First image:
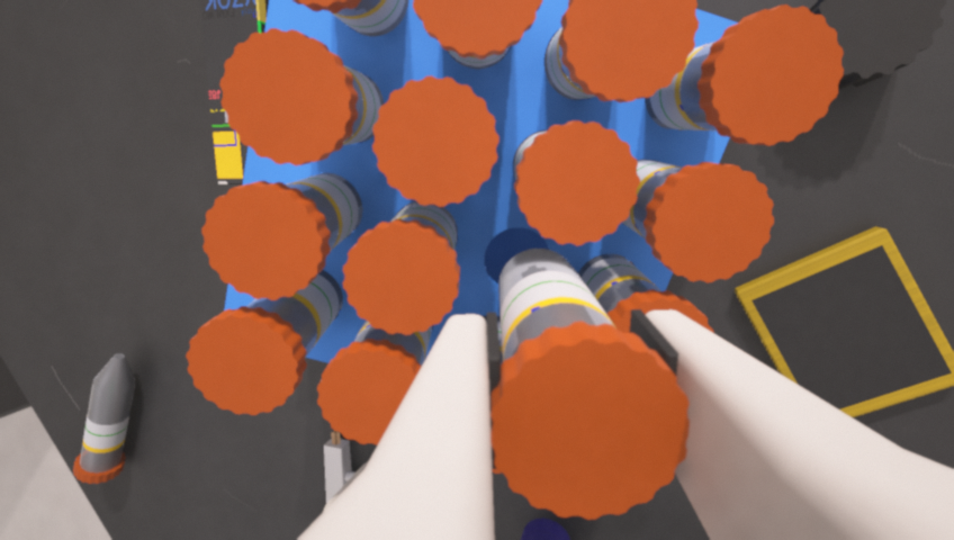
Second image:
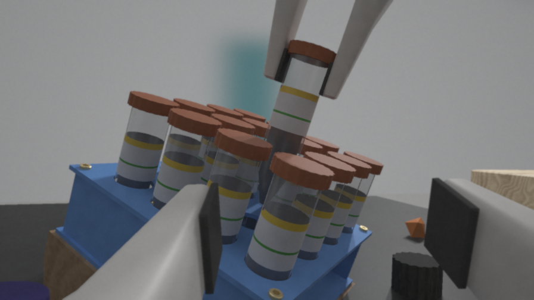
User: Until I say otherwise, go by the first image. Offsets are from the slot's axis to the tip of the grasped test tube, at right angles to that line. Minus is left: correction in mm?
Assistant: -3.3 mm

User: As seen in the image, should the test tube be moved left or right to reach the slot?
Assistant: Left

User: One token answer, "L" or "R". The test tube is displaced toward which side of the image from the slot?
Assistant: R

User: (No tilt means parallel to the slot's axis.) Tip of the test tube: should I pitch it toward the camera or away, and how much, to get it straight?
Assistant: Toward, 3°

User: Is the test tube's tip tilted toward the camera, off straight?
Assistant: No.

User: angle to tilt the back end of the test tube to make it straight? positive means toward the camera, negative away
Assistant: -3°
